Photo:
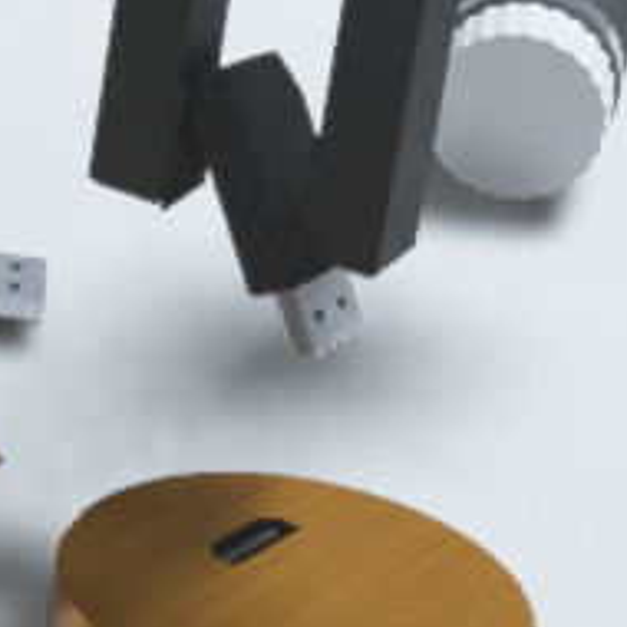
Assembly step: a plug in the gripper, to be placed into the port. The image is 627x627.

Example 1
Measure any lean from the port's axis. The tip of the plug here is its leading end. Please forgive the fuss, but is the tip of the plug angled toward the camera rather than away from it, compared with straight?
Yes
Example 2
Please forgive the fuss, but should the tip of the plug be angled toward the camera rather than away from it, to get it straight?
No
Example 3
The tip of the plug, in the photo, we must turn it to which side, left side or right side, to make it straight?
left
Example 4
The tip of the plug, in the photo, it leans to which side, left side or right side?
right
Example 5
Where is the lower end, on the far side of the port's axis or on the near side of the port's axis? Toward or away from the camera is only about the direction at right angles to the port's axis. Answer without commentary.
far side
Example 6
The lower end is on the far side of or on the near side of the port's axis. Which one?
far side
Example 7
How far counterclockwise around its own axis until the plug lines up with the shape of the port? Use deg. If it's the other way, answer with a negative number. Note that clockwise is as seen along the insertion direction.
-7.1
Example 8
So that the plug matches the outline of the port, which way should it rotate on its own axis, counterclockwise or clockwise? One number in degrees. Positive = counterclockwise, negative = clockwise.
-7.1
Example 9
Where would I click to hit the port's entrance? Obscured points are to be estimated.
(251, 539)
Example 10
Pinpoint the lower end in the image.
(325, 345)
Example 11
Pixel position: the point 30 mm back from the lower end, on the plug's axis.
(251, 116)
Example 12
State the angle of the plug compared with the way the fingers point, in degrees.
31.6 degrees
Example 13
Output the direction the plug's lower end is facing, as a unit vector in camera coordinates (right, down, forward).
[0.31, 0.95, 0.05]
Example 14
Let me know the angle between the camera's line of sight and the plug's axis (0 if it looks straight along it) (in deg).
82.0 degrees
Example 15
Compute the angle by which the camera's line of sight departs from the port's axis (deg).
61.9 degrees
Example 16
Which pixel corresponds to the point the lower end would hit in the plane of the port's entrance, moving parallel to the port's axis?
(302, 474)
